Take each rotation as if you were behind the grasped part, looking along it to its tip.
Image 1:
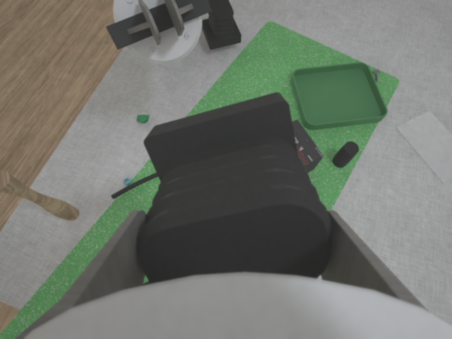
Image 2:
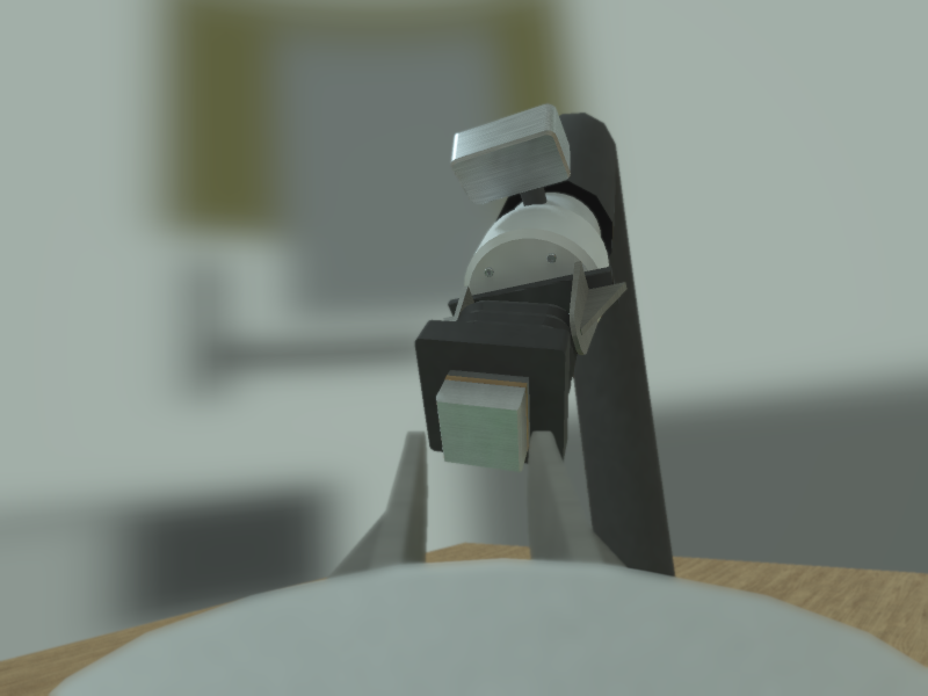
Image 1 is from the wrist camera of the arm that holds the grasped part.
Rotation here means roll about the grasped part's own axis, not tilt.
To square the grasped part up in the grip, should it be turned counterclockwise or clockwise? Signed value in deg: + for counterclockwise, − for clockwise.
-16
